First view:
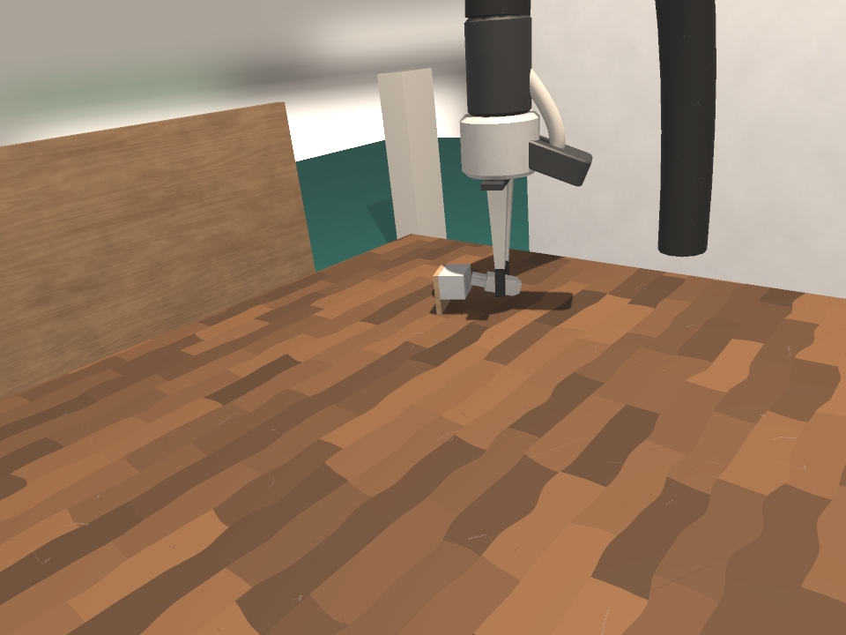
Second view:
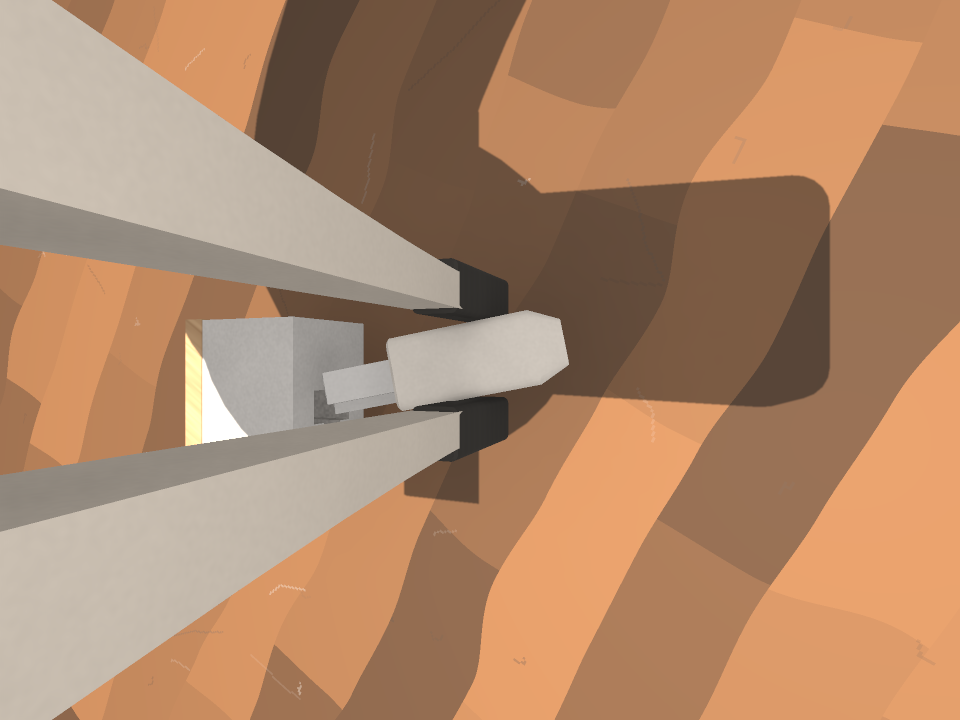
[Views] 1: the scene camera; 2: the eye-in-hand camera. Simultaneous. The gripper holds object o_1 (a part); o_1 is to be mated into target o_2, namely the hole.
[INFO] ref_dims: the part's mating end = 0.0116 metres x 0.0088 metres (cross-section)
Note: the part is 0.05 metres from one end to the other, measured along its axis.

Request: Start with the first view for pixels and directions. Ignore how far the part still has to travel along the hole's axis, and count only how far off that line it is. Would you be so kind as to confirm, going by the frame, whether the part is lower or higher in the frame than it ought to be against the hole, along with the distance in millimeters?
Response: Higher, 4.5 mm
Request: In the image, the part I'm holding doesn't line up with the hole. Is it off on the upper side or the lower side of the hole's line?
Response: upper
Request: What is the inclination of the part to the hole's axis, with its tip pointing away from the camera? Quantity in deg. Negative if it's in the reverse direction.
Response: -16
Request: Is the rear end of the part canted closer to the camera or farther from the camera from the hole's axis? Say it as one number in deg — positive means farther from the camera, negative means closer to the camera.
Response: 16
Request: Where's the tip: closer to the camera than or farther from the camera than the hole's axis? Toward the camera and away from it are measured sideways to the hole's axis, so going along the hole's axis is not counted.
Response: Farther
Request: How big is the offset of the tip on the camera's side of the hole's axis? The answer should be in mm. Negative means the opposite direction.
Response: -2.6
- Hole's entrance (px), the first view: (467, 282)
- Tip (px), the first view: (471, 278)
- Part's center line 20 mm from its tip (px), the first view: (490, 281)
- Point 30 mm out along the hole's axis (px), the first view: (497, 282)
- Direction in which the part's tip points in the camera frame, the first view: [-0.98, -0.19, -0.01]
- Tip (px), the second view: (334, 388)
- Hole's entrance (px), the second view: (332, 405)
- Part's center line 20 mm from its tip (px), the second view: (424, 370)
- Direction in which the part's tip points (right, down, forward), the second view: [-0.97, 0.19, 0.12]
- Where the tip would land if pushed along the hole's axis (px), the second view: (322, 388)
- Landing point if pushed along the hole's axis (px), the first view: (467, 278)
